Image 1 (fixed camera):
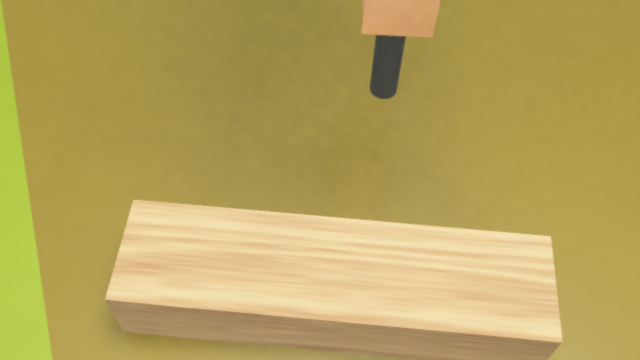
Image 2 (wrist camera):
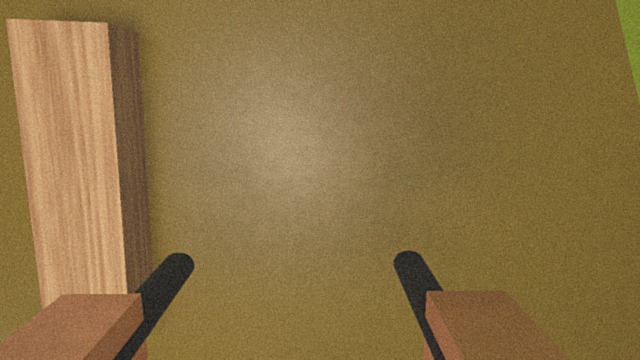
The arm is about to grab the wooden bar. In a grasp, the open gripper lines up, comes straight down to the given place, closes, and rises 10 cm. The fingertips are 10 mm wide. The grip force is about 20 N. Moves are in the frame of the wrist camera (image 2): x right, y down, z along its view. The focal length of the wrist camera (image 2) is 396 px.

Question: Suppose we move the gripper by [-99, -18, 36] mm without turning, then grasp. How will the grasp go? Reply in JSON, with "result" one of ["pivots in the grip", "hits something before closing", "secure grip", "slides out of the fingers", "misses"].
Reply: {"result": "secure grip"}

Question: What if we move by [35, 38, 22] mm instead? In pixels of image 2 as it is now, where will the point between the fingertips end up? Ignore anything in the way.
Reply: [374, 335]
